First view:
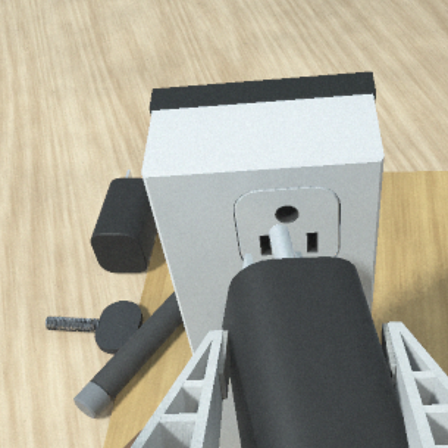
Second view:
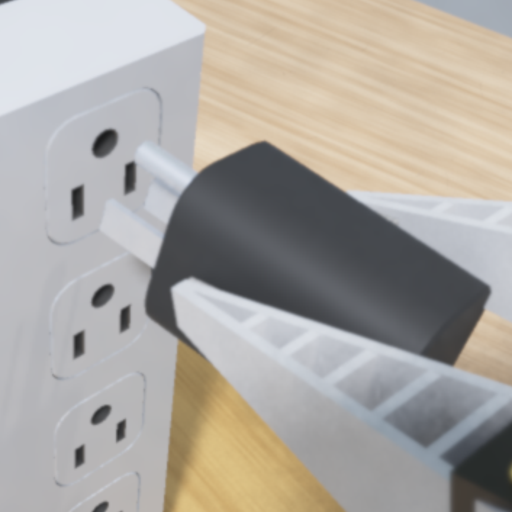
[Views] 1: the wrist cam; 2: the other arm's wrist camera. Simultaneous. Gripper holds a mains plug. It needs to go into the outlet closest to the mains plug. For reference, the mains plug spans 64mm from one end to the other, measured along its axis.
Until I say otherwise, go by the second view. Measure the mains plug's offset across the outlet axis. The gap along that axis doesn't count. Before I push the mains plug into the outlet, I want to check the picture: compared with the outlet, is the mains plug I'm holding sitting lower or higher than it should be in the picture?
higher

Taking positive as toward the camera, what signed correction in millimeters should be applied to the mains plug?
-8 mm

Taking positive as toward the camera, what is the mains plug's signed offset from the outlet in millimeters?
+8 mm

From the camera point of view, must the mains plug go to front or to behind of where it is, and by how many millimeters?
To behind, 8 mm

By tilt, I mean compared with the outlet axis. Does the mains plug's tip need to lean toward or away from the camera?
It needs to lean away from the camera.

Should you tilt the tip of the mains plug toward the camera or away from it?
away

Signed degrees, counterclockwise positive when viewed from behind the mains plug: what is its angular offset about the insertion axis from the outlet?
-13

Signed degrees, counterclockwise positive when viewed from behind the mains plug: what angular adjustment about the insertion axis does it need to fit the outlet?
+13

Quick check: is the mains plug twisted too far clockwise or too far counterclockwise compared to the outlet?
clockwise
